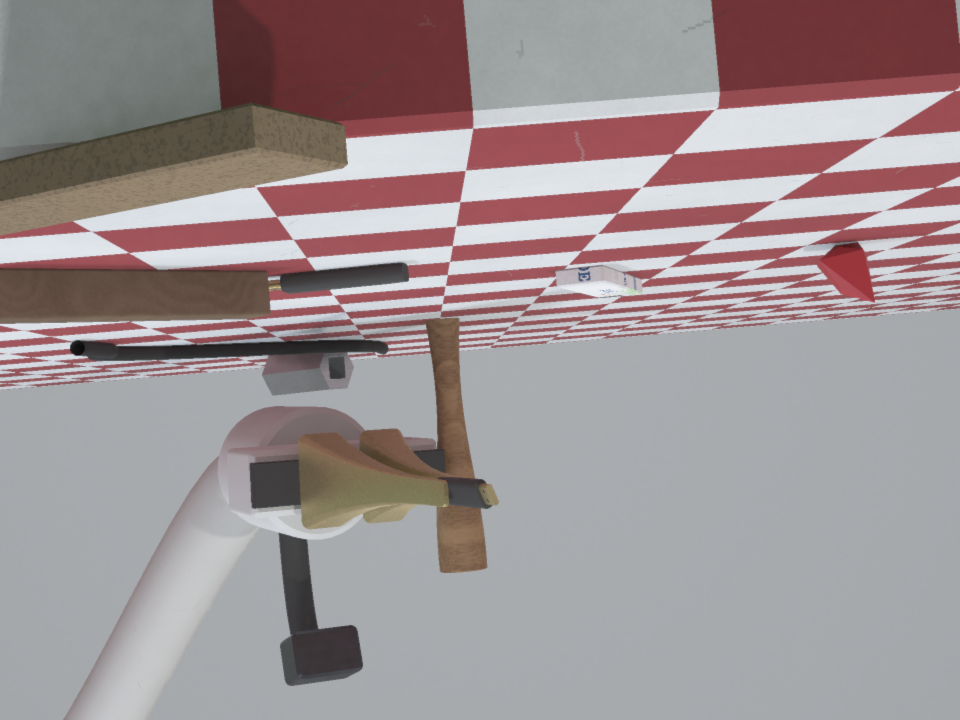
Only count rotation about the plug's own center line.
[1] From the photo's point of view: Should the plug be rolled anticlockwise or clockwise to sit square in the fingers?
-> Clockwise

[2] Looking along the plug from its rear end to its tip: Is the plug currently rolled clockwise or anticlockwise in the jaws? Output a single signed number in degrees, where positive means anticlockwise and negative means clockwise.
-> -23

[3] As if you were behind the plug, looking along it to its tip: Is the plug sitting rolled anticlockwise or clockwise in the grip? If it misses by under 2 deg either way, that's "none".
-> Clockwise
